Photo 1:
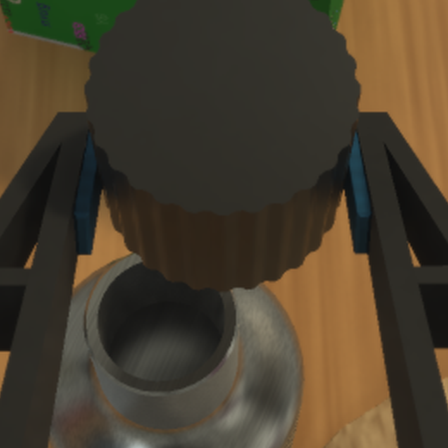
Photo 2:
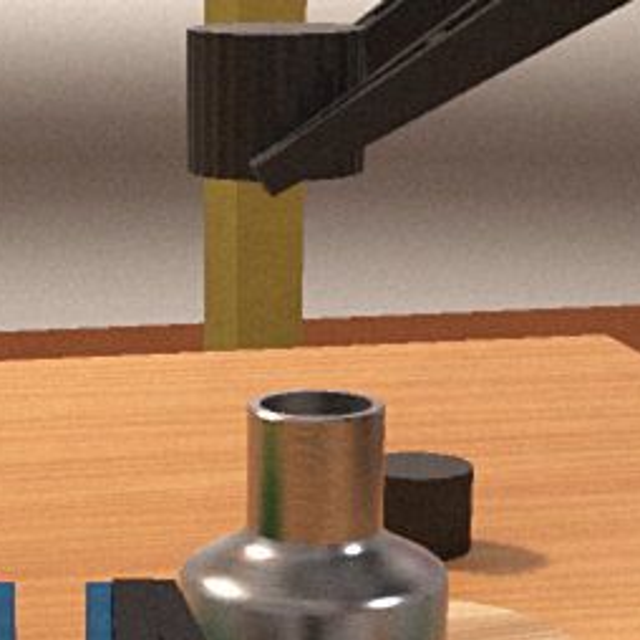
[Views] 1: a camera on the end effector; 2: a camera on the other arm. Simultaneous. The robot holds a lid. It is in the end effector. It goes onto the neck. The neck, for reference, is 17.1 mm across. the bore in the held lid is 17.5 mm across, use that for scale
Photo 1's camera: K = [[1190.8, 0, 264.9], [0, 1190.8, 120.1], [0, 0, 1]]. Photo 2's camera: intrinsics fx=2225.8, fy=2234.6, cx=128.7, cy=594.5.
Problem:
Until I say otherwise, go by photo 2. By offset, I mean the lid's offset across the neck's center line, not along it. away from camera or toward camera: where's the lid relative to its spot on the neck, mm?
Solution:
away from camera, 6 mm
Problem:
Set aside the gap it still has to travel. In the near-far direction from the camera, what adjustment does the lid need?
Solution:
Move it nearer the camera.
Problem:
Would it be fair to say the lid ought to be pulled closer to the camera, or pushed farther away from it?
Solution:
pulled
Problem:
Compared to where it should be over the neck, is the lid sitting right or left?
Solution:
left
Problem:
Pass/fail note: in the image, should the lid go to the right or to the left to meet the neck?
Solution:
To the right
